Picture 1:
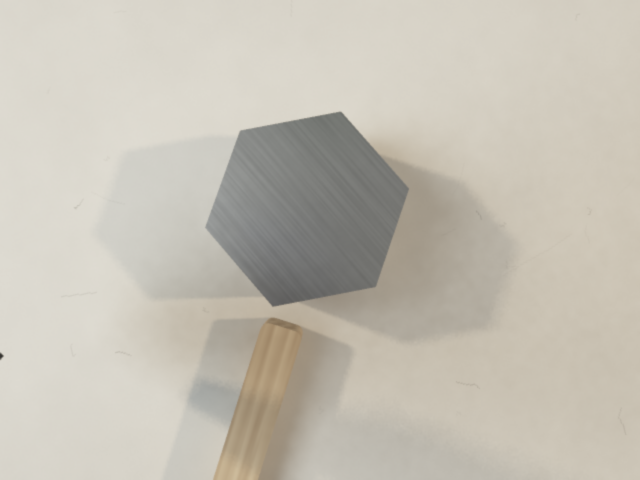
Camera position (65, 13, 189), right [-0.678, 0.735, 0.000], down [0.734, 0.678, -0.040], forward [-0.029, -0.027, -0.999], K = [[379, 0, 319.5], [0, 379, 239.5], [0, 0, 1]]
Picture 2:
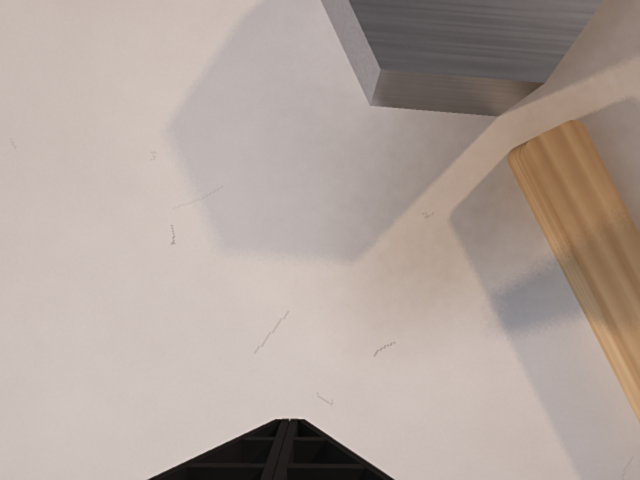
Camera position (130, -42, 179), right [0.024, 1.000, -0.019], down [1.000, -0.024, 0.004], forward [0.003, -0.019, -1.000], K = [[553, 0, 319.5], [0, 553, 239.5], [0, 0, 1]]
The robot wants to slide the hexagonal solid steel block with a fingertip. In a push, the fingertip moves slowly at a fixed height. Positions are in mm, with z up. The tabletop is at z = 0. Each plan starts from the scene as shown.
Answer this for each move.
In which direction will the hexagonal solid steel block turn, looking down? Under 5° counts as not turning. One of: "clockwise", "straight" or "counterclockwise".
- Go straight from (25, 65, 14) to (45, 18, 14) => straight
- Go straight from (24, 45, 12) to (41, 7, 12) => counterclockwise
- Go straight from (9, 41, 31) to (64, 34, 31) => clockwise
